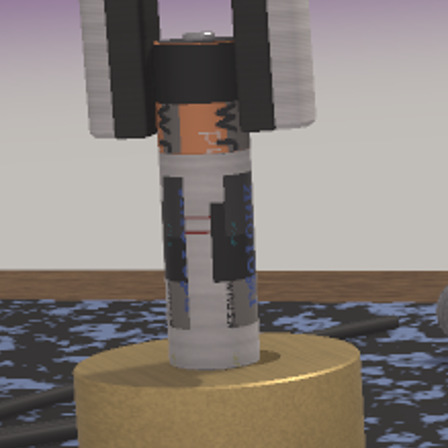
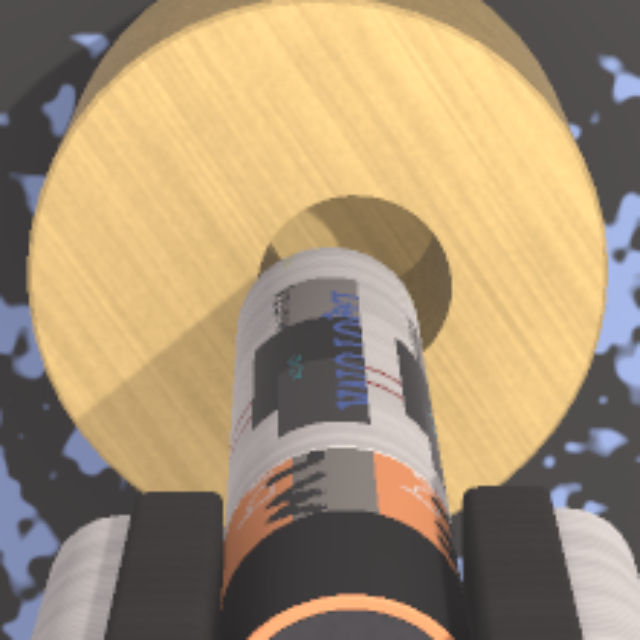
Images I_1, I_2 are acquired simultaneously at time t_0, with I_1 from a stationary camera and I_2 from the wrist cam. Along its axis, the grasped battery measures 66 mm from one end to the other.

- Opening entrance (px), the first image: (232, 358)
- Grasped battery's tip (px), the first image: (214, 361)
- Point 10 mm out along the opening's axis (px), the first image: (229, 310)
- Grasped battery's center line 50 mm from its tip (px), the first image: (202, 115)
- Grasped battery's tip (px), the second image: (327, 331)
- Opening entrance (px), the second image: (354, 288)
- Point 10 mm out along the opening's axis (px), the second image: (356, 327)
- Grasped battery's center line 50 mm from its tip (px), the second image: (342, 600)
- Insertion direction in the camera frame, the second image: [-0.04, -0.21, 0.98]
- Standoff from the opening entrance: 0.3 mm
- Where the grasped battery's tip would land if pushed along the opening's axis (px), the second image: (327, 330)
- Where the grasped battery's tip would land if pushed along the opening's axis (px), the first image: (214, 363)
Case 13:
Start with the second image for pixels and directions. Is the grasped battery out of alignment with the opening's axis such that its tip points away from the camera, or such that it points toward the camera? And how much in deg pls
Toward, 1 deg
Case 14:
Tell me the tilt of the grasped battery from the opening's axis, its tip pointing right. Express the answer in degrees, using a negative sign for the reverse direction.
-1
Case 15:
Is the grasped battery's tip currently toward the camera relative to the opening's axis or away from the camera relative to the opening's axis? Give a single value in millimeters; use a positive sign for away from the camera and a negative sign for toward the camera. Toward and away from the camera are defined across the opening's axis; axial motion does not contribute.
4.3
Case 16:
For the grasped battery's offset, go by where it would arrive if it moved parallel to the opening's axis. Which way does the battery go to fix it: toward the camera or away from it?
Toward the camera, 4.3 mm.
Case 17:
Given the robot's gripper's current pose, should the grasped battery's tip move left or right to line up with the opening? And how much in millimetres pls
Right, 2.8 mm
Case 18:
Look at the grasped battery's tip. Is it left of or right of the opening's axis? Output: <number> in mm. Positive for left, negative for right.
2.8
